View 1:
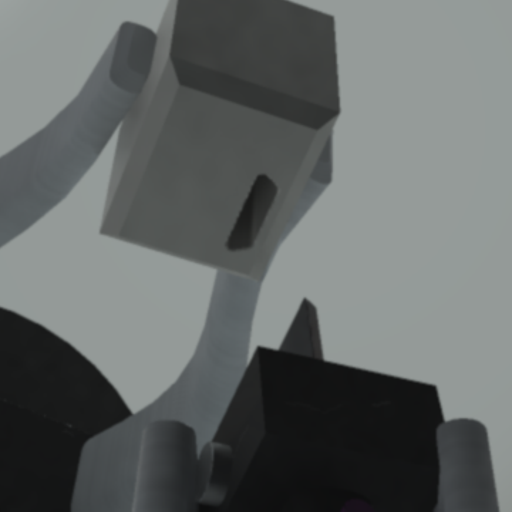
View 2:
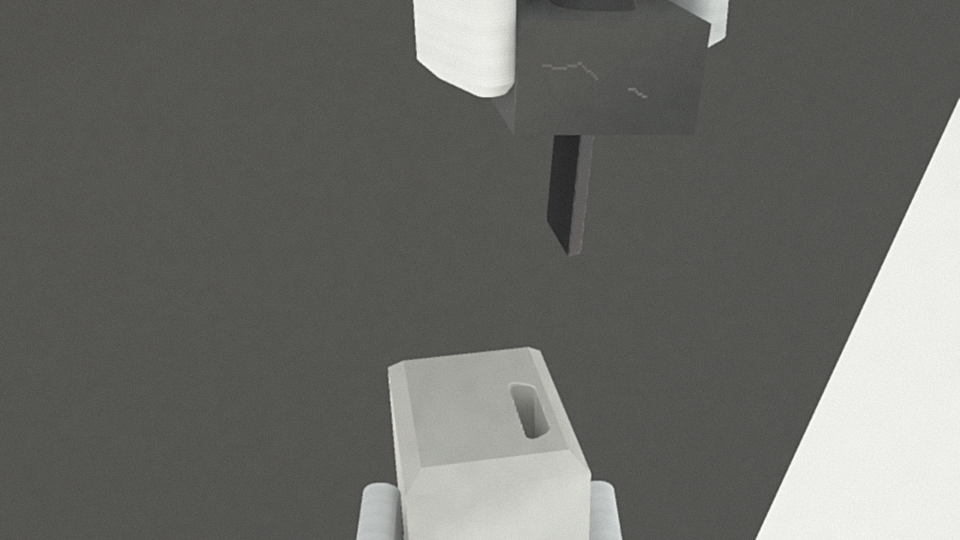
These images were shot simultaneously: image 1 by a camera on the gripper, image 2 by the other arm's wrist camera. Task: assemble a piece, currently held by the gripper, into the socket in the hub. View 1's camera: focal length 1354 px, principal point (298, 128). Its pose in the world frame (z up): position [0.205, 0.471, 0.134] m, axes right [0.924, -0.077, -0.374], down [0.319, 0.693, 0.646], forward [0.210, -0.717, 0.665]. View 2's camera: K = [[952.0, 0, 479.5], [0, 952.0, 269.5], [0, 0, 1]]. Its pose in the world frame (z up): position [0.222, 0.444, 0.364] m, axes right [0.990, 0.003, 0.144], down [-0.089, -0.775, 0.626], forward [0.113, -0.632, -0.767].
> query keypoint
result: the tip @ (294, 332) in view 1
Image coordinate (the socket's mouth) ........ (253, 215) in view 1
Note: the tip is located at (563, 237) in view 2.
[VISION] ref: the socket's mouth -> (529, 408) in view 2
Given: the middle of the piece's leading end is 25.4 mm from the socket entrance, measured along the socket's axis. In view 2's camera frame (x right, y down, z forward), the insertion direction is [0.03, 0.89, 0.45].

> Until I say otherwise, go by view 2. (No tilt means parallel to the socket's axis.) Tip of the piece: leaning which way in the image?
Left
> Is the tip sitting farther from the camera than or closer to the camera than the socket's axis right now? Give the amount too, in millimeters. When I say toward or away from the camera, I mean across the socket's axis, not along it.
Farther, 3 mm
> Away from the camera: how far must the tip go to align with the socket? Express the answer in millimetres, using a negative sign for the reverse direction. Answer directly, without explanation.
-3
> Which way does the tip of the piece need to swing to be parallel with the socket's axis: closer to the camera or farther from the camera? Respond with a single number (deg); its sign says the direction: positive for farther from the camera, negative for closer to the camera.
+1
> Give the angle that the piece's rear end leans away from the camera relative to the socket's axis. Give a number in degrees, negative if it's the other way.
+1
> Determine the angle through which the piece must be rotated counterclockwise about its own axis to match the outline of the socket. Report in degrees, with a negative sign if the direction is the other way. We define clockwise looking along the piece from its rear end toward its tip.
-1
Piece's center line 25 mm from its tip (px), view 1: (313, 486)
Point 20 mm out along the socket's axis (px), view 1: (250, 305)
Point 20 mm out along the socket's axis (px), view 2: (528, 284)
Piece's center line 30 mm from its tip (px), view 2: (586, 10)
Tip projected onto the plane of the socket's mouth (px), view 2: (562, 395)
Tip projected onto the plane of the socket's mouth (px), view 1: (293, 214)
